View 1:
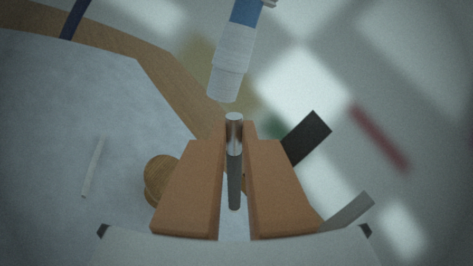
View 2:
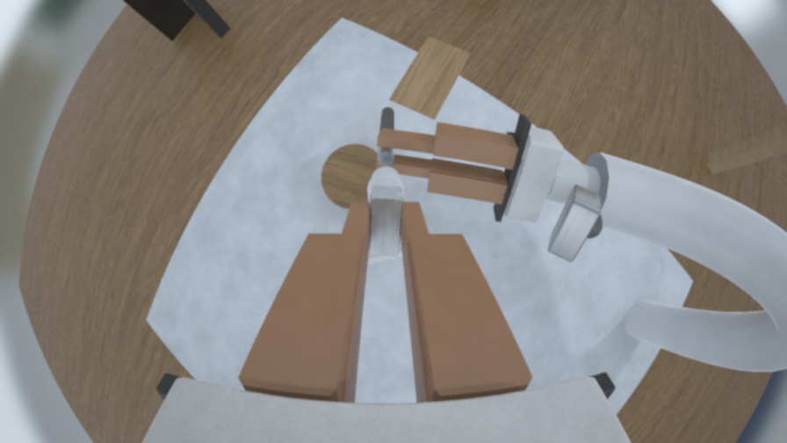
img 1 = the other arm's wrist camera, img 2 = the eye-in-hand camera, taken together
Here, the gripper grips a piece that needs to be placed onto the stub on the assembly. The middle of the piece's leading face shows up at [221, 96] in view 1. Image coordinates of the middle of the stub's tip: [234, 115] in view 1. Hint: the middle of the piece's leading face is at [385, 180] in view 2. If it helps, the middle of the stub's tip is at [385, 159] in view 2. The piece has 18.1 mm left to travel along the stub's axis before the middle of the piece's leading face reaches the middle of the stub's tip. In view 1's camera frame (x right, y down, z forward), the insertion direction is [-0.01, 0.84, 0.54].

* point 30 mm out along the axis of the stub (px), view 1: [234, 81]
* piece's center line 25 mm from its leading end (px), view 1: [229, 66]
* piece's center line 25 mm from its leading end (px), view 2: [385, 189]
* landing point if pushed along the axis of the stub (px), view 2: [386, 169]
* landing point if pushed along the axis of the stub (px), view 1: [221, 116]

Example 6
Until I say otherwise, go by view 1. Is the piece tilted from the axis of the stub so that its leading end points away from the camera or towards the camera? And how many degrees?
1° away

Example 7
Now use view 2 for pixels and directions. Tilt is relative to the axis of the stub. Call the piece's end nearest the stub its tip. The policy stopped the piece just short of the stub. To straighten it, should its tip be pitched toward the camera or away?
Its tip should be pitched toward the camera.
